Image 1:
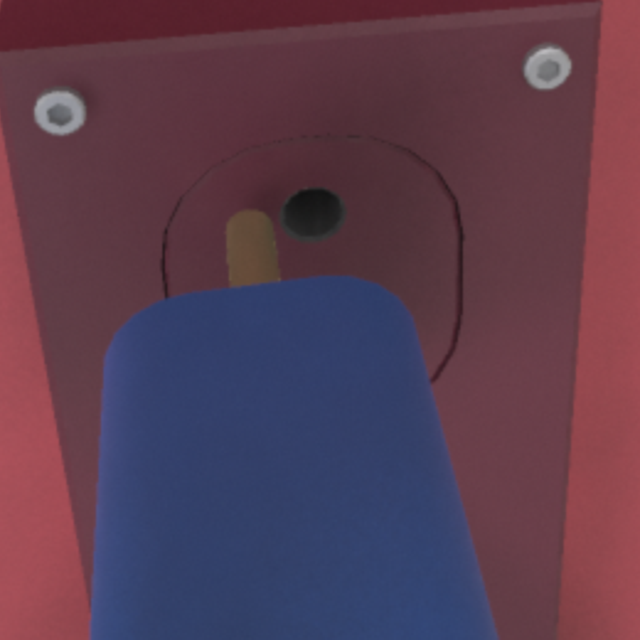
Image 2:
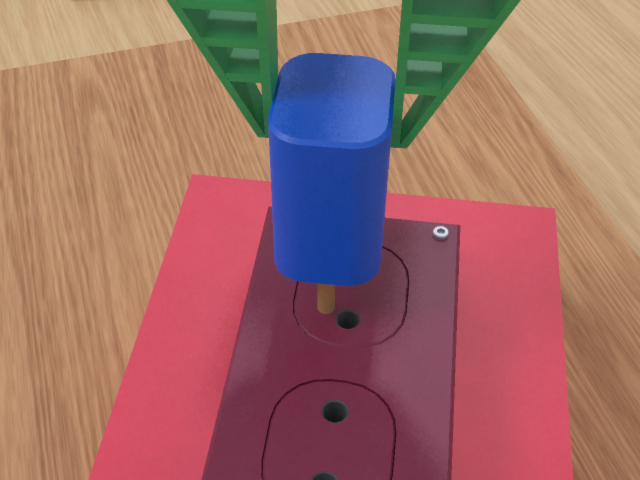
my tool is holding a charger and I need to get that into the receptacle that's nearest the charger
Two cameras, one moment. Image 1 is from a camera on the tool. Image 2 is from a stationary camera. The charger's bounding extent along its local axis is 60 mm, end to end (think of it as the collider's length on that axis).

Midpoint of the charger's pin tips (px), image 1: (257, 305)
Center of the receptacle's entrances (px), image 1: (316, 293)
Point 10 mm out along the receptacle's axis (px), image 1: (328, 361)
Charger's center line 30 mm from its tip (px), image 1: (283, 555)
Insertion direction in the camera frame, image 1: [-0.16, -0.47, 0.87]
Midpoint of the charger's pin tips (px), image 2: (329, 280)
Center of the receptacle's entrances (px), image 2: (351, 291)
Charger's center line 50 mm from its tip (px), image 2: (332, 132)
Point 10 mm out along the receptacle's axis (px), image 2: (353, 265)
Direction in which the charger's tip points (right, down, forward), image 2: [-0.01, 0.69, 0.72]
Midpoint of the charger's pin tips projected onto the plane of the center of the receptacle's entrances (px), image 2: (329, 285)
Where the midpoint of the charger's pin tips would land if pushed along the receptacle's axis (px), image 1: (256, 292)
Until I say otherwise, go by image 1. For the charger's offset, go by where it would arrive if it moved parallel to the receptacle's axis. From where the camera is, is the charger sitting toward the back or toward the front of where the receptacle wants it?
front
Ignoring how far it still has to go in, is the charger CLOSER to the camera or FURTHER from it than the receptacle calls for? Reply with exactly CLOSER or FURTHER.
CLOSER
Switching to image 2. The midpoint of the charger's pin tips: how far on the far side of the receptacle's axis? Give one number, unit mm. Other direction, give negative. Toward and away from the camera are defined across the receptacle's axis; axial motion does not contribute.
1.5
